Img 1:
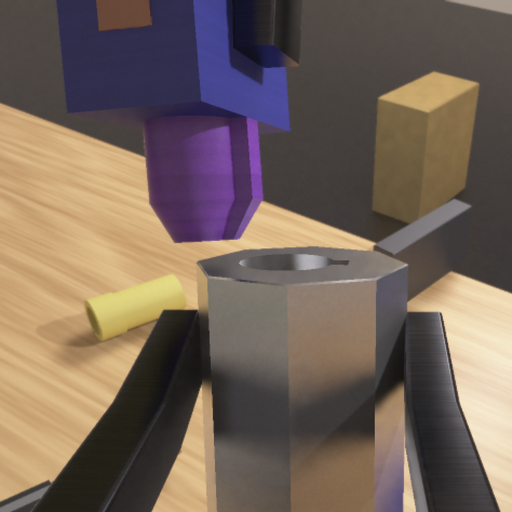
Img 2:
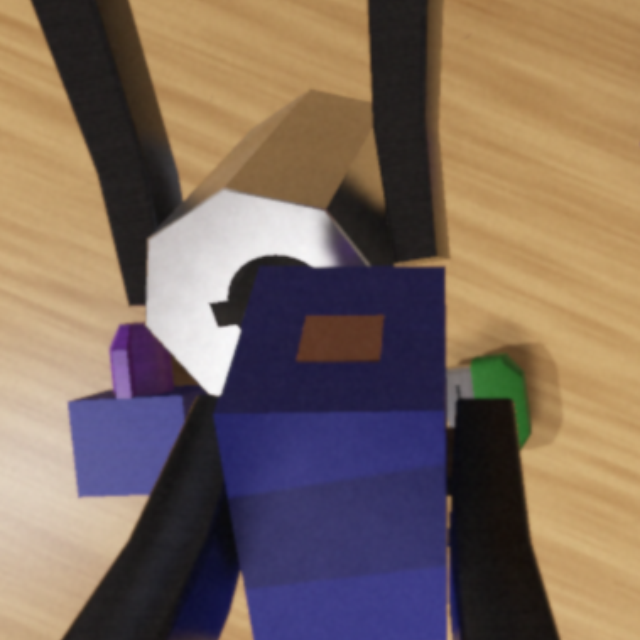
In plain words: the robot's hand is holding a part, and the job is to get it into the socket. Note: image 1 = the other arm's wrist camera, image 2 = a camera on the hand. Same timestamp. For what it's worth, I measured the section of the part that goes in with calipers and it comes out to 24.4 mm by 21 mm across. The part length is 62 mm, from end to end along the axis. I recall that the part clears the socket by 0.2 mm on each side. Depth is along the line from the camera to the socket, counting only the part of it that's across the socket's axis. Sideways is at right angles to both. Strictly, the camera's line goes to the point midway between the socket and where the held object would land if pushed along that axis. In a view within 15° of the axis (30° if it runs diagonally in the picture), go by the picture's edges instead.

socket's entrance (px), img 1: (287, 261)
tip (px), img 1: (203, 241)
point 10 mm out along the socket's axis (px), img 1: (286, 218)
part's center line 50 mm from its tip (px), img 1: (184, 14)
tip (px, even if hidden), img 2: (372, 297)
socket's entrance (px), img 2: (282, 304)
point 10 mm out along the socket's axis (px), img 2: (269, 328)
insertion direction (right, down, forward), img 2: [0.00, -0.47, 0.88]
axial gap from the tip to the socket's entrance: 4.6 mm
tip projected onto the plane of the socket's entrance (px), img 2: (376, 286)
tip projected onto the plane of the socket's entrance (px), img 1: (204, 261)
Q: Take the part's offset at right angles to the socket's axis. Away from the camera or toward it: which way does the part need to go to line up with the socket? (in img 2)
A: away
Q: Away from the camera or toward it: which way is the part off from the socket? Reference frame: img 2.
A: toward
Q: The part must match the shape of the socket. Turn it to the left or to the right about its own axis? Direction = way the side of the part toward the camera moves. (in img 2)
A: left
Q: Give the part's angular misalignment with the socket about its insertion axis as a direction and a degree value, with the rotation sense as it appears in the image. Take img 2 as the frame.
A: clockwise 12.8 deg
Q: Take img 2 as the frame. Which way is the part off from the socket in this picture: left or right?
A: right
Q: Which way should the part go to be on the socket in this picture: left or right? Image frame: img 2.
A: left
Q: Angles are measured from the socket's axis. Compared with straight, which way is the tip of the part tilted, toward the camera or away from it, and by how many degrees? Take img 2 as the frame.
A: Toward the camera, 3.0°
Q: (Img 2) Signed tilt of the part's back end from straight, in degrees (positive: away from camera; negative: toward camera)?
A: +3.0°
